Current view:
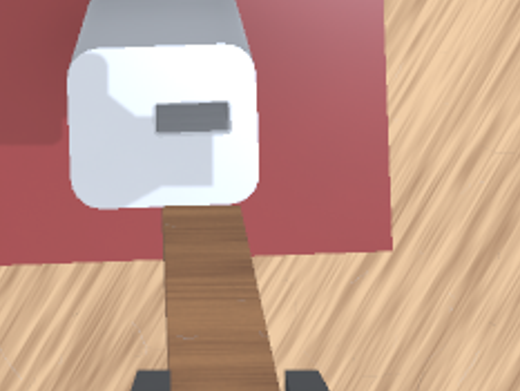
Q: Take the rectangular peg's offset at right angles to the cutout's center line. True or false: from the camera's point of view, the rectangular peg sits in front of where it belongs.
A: False

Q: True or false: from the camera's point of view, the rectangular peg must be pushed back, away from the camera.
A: False

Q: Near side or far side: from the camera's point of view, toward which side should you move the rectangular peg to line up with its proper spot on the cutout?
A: Near side
